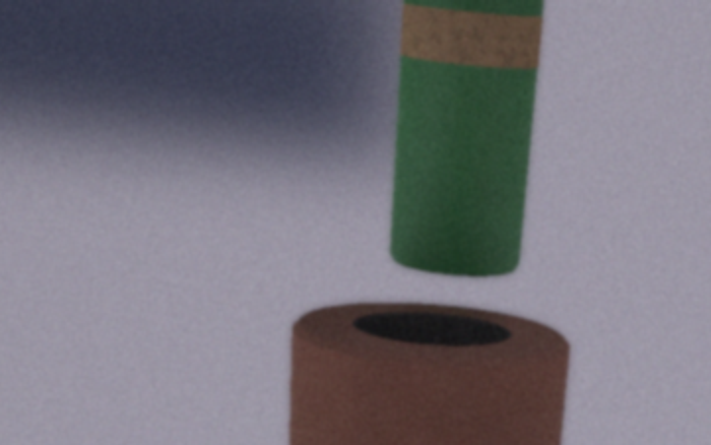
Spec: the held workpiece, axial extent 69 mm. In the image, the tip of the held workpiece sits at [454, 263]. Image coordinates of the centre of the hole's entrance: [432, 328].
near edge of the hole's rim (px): [431, 344]
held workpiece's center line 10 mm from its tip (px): [466, 100]
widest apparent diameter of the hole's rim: 154 px
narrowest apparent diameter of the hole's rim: 31 px
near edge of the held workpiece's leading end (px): [453, 276]
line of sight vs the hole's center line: 78 degrees
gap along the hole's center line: 2.9 mm
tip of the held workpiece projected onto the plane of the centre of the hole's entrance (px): [451, 308]
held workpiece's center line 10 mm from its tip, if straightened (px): [464, 99]
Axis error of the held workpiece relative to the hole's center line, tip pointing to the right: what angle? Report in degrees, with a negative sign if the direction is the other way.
-1
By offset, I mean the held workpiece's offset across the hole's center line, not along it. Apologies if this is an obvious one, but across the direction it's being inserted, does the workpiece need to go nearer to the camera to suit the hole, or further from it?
nearer
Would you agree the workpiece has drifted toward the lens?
No
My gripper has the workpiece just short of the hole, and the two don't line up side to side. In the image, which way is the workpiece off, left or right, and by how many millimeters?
Right, 1.1 mm
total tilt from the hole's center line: 2 degrees
